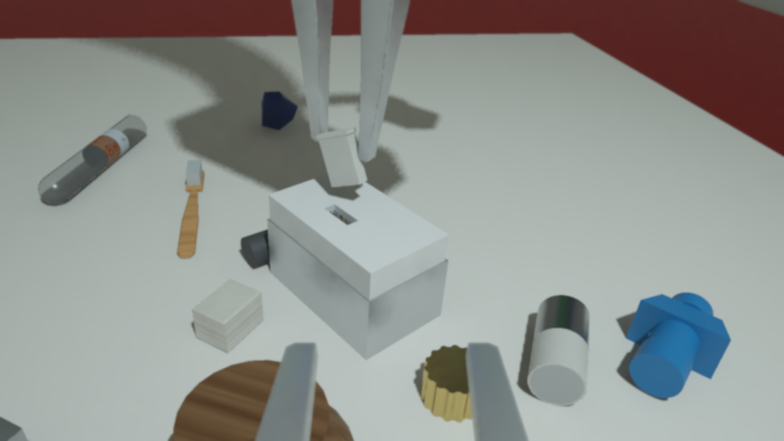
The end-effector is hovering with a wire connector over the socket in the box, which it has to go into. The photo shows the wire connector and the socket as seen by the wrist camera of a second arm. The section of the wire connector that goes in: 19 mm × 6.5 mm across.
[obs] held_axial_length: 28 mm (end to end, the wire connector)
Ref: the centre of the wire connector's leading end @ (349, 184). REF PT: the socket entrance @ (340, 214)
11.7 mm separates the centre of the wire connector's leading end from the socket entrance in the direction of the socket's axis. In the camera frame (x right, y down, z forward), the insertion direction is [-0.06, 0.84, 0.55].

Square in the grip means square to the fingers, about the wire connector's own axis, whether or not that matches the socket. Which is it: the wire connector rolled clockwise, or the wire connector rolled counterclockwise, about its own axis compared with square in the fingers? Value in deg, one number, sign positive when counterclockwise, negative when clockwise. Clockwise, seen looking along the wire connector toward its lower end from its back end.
-1
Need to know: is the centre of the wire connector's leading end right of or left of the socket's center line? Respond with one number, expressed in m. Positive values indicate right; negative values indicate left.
0.0040
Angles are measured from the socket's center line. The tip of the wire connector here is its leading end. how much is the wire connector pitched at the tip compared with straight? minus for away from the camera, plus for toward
+19°
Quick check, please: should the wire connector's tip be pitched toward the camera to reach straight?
No
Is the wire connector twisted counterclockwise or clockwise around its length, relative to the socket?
counterclockwise
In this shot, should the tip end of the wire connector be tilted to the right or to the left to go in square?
It should be tilted to the left.
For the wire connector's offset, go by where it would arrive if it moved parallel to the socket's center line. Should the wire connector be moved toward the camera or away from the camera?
toward the camera
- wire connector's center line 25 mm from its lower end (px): (336, 136)
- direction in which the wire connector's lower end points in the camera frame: [0.24, 0.94, 0.26]
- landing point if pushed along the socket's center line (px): (348, 203)
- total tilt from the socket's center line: 25°
